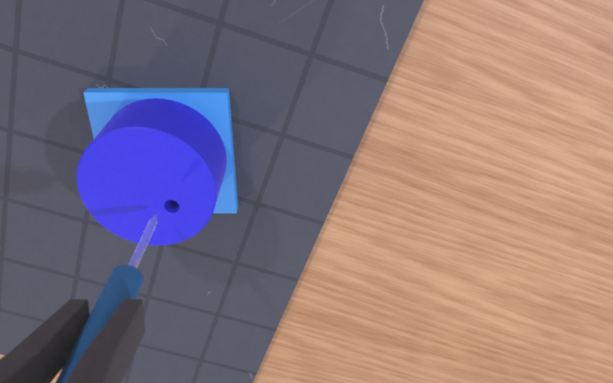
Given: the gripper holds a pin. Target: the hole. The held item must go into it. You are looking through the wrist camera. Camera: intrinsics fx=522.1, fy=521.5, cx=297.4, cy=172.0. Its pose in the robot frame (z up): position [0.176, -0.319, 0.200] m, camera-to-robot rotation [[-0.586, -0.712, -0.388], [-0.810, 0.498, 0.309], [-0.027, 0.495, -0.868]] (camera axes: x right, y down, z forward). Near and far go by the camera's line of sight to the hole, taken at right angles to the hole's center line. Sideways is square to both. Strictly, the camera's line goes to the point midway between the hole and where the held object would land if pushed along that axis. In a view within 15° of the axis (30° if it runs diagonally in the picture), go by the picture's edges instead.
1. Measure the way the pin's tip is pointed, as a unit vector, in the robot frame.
[0.00, 0.00, -1.00]
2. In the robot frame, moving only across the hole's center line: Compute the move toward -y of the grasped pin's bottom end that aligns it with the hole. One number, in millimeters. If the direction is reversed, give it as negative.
3.1
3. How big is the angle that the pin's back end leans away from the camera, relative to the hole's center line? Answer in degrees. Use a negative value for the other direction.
0
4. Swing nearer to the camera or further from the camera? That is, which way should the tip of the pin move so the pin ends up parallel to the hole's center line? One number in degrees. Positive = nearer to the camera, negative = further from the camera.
0
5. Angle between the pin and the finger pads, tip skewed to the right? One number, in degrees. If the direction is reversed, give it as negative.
0
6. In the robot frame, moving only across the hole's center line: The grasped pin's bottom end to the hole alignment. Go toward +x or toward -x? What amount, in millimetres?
2.8 mm -x
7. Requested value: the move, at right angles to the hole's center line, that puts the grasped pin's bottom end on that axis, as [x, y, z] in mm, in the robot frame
[-2.8, -3.1, 0.0]
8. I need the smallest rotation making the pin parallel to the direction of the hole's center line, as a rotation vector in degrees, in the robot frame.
[0, 0, 0]
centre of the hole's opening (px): (171, 206)
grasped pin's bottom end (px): (156, 214)
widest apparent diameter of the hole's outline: 16 px
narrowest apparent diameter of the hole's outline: 13 px
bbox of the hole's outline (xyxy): [163, 200, 179, 212]
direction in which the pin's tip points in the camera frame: [0.03, -0.50, 0.87]
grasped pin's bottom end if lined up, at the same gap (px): (167, 215)
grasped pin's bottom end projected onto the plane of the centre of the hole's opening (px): (160, 205)
